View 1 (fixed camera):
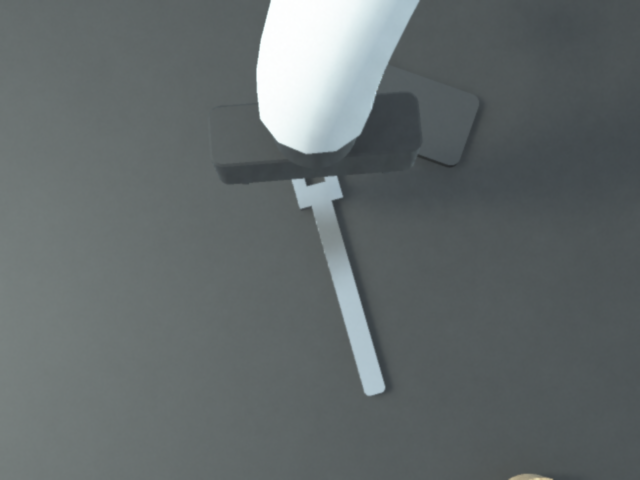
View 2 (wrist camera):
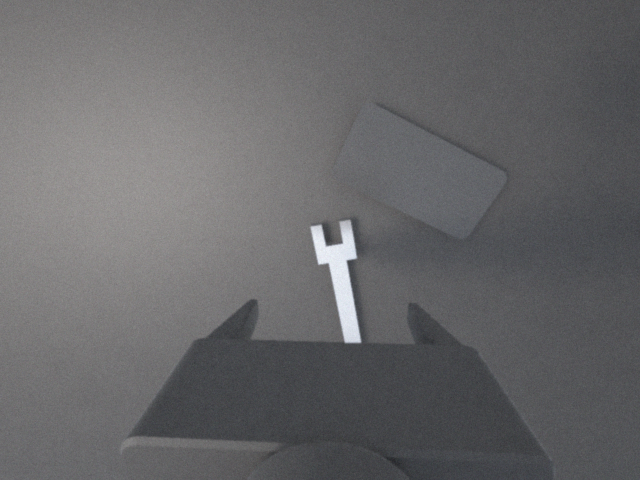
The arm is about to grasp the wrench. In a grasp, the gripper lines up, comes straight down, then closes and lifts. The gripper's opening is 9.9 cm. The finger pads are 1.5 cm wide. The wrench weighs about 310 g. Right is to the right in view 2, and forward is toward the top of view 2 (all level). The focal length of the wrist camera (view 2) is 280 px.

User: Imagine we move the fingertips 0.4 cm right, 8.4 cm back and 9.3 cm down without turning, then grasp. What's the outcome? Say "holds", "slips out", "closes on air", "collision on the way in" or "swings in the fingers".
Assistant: holds

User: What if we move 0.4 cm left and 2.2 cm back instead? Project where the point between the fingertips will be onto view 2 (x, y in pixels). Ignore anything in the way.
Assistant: (325, 336)

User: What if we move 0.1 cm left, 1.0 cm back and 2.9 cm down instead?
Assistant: (331, 298)

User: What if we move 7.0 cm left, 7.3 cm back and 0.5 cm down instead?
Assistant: (240, 384)

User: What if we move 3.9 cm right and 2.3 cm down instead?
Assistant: (384, 293)

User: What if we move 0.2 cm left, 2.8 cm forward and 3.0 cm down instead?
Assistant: (330, 253)

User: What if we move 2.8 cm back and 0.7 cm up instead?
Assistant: (331, 351)

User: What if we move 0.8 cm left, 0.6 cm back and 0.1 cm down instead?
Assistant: (319, 315)

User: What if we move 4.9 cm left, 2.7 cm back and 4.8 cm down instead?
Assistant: (275, 302)
